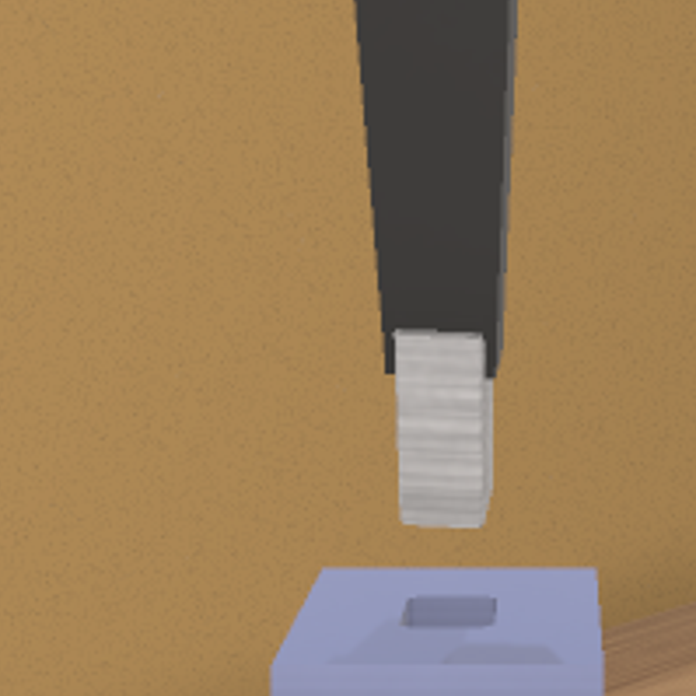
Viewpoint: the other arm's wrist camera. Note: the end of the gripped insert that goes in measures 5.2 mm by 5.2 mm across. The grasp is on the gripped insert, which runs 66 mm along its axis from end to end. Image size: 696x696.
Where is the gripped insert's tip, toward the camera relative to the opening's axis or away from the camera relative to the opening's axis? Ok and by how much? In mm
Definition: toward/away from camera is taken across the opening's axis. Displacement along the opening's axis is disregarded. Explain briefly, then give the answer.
Leading end at (447, 504), opening at (449, 611)
Gap along the axis ≈ 7.2 mm
Pushed straight in, it lands at (448, 618)
Its miss has a component of 6.5 px toward the camera
Scale that way ≈ 5.15 px/mm
Offset = 6.5 / 5.15 = 1.3 mm
=> Toward, 1.3 mm
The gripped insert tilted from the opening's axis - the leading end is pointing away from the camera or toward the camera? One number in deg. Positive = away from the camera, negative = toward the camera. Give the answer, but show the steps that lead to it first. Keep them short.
If it were straight, the gripped insert would be seen about 76° from end-on
It's seen about 58° from end-on
Its back end leans 76 - 58 = 18° toward the camera, so its leading end points away from the camera
=> 18
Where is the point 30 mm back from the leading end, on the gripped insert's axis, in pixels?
(439, 35)
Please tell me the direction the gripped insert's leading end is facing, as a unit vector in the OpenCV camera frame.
[-0.01, 0.93, 0.36]
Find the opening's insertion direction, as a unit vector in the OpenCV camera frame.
[0.00, 1.00, 0.05]
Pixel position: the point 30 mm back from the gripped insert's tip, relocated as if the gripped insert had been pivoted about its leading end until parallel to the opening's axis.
(445, 19)
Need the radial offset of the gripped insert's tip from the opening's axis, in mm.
1.3 mm
